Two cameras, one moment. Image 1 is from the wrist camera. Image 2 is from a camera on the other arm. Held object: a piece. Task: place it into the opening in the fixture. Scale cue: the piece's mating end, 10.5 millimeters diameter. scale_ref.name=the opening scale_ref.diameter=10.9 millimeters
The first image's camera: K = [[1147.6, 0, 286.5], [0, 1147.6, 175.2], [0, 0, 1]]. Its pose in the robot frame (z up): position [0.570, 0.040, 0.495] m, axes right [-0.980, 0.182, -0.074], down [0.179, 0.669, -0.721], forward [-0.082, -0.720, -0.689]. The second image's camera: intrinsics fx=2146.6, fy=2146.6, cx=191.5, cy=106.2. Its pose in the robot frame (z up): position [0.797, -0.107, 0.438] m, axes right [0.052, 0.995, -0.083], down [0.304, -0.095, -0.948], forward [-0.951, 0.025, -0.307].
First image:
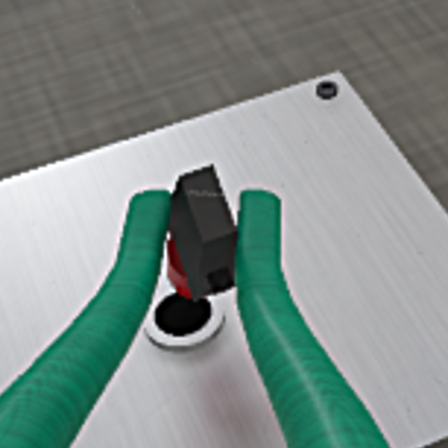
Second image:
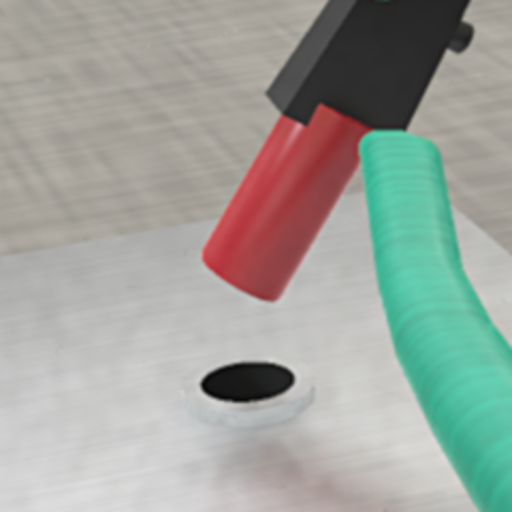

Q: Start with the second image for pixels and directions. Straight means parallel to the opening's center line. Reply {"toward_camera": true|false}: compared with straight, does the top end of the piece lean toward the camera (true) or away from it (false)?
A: {"toward_camera": false}
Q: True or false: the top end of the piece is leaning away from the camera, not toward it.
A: True
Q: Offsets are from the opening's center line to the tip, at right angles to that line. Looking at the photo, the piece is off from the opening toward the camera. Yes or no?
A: No
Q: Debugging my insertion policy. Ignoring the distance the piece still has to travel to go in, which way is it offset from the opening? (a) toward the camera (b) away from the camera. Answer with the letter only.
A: b
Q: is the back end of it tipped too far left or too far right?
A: right
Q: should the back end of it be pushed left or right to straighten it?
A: left
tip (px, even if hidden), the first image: (196, 269)
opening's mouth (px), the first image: (182, 313)
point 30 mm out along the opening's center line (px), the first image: (157, 196)
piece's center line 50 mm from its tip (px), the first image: (206, 214)
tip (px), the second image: (239, 278)
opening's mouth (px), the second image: (247, 381)
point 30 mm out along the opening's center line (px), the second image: (227, 130)
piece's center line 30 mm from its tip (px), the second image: (373, 50)
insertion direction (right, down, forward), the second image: [0.08, 0.95, 0.31]
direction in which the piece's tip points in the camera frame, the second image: [-0.49, 0.85, 0.18]
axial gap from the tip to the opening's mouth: 11.0 mm
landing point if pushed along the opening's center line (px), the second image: (246, 366)
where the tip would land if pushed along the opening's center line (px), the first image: (204, 309)
